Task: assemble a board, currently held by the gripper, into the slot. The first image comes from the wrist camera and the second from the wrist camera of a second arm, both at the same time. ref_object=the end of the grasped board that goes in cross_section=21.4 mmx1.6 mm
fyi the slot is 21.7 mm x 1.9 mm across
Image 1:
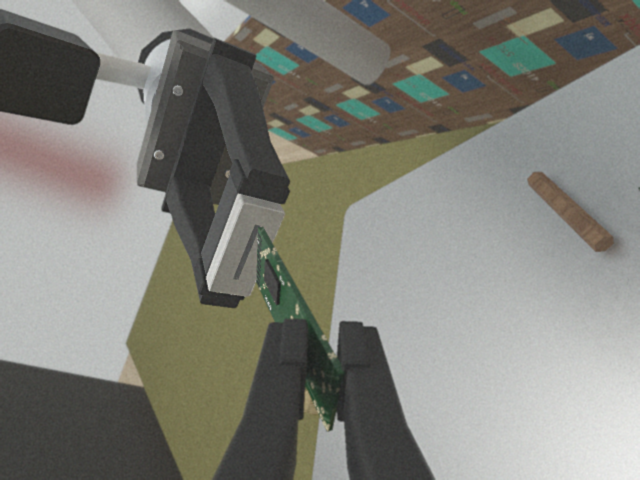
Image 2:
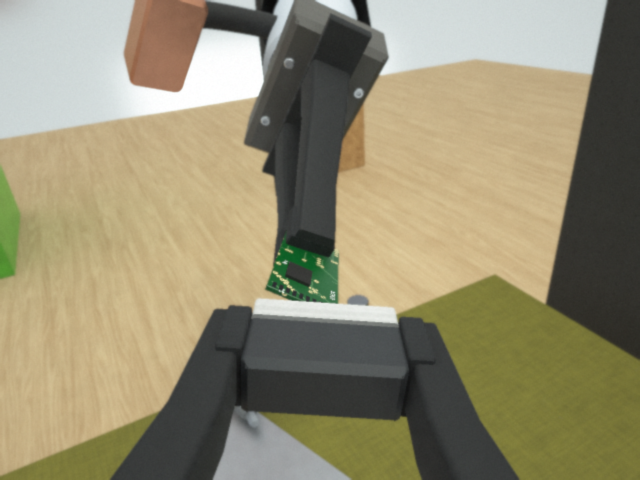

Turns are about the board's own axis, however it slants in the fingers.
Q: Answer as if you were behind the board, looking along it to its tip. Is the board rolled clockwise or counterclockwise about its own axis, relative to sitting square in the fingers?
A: clockwise
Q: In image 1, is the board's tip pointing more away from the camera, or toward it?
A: away
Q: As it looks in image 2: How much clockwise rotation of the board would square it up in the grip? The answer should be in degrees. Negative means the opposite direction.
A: +3
